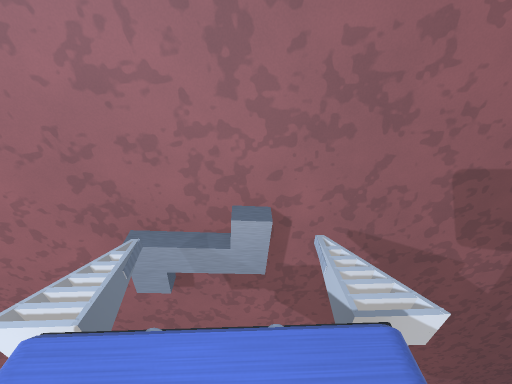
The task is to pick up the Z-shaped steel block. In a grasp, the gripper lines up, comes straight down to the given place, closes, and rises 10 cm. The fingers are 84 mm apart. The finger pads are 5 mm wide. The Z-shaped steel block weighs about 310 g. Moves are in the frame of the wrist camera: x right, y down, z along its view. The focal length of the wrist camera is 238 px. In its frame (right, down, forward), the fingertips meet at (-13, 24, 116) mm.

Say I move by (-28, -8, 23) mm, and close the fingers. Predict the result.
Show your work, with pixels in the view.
Open fingertips: (112, 220) and (257, 217)
Their height above the table: 4 mm
Way in: a finger hits the Z-shaped steel block at (259, 224).
Answer: A finger hits the Z-shaped steel block on the way in.

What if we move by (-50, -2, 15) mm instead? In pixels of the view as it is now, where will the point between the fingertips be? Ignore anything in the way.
(141, 231)

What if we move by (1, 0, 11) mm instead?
(232, 236)
